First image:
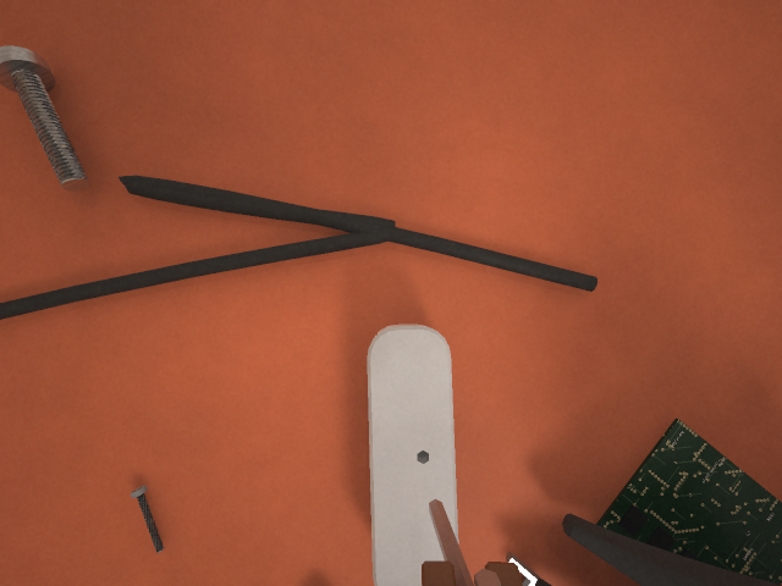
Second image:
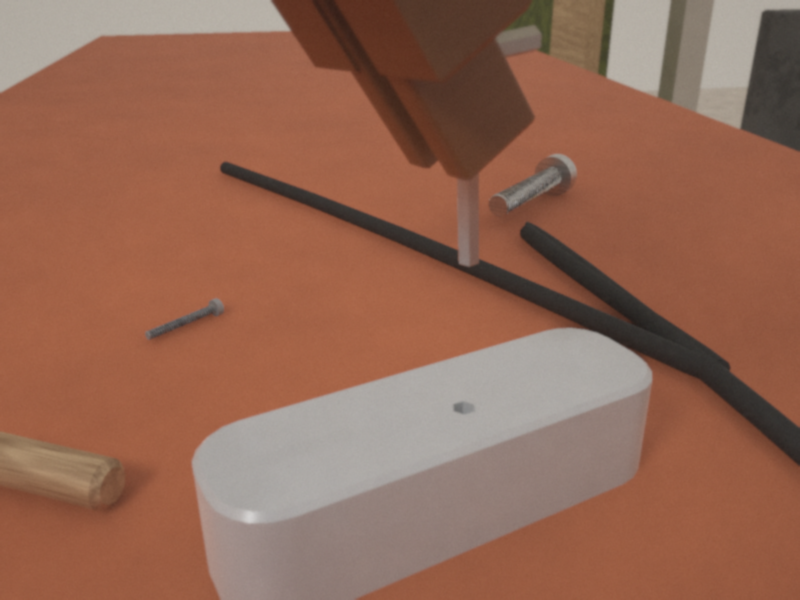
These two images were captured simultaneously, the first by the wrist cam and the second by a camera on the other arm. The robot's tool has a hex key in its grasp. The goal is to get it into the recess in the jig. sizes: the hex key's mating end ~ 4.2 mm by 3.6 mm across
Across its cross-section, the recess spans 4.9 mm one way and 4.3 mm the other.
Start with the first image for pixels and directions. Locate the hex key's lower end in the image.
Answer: (435, 505)
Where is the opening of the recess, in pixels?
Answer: (423, 457)
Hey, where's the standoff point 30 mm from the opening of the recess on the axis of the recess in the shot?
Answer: (434, 501)
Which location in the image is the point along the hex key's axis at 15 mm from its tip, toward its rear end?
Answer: (450, 548)
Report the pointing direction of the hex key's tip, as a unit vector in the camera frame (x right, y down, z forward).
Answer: [-0.10, -0.05, 0.99]
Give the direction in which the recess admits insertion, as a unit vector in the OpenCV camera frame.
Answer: [-0.01, 0.06, 1.00]
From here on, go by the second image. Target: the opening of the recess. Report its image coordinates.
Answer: (463, 407)
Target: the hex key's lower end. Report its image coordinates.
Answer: (468, 261)
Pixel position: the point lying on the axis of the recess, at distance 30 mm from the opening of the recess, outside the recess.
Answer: (468, 271)
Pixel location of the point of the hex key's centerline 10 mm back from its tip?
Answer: (468, 212)
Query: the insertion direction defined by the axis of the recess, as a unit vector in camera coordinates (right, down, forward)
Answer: [0.01, 0.90, 0.43]
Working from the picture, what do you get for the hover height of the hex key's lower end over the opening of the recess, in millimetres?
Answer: 32 mm
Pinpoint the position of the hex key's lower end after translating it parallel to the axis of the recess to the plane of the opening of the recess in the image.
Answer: (463, 407)
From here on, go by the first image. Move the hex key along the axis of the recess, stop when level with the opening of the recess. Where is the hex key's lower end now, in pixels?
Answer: (423, 457)
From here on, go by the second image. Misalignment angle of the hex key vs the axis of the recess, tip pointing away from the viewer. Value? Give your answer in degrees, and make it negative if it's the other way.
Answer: 8
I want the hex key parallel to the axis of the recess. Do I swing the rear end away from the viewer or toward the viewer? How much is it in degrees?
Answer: Away, 8 deg
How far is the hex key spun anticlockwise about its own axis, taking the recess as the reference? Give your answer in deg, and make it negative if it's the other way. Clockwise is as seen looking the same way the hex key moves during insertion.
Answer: 0
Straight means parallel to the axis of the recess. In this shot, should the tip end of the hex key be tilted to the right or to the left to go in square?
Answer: It should be tilted to the left.
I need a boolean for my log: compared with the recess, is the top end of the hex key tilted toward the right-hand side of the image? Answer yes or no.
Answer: no
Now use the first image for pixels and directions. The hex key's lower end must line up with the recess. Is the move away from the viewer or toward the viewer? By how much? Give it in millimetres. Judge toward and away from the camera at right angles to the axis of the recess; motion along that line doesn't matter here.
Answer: 0 mm
